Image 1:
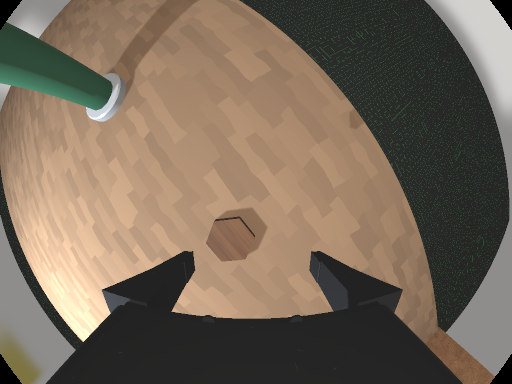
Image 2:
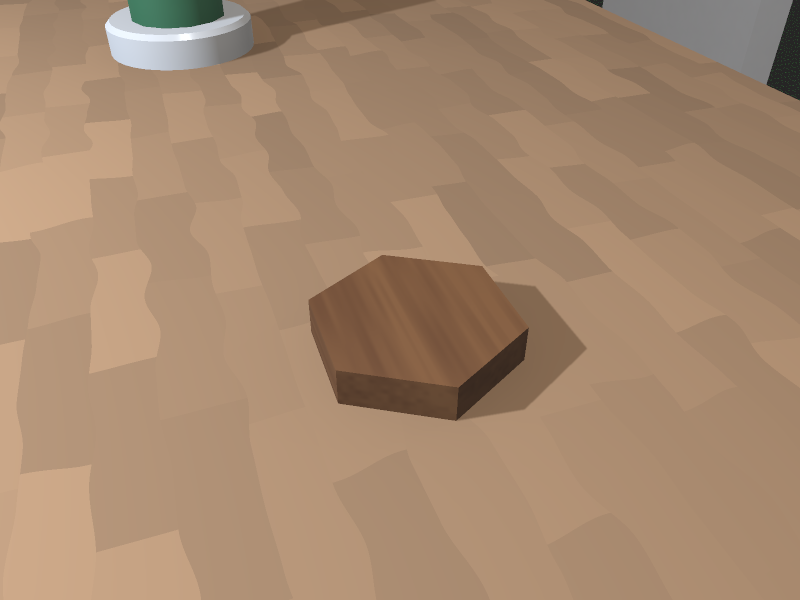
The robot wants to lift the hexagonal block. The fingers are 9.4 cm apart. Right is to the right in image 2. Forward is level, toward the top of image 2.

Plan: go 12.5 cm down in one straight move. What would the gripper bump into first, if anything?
The hexagonal block
